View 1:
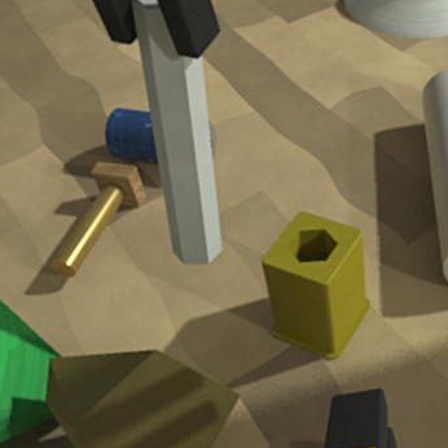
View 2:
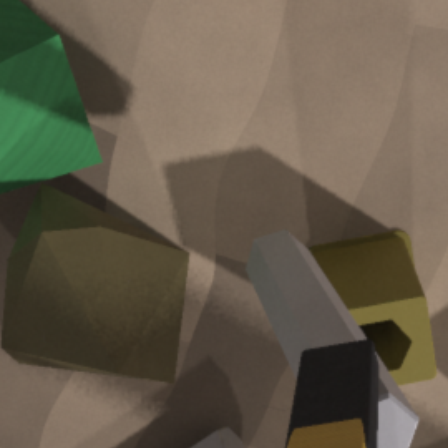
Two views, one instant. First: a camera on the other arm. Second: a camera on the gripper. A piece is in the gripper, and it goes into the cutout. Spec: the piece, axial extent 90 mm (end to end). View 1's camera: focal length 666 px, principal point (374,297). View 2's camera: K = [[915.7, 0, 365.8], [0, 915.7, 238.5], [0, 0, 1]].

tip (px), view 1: (197,252)
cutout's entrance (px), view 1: (312,245)
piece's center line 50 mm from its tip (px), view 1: (181,127)
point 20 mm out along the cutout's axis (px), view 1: (307,206)
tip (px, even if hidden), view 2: (276,258)
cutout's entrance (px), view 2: (379,347)
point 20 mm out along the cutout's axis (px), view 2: (388,384)
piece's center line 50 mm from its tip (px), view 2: (322,340)
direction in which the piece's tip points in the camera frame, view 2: [-0.29, -0.35, 0.89]
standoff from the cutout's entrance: 3.4 mm
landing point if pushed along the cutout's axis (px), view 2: (276,253)
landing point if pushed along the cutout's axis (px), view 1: (199,259)
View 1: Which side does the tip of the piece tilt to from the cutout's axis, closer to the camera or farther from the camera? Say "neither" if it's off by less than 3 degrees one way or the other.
closer
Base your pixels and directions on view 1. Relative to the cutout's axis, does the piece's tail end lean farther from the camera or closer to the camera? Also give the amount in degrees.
farther, 8 degrees
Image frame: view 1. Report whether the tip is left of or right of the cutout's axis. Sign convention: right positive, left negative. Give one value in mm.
-42.2
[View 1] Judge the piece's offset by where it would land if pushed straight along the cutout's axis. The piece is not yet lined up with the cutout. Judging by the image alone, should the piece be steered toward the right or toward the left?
Toward the right
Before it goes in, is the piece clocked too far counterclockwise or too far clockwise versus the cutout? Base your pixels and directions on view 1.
counterclockwise
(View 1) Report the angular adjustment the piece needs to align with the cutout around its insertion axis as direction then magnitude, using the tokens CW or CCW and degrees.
CW 3
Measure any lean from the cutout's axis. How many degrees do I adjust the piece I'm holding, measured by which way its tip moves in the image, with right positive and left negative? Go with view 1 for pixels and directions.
7°
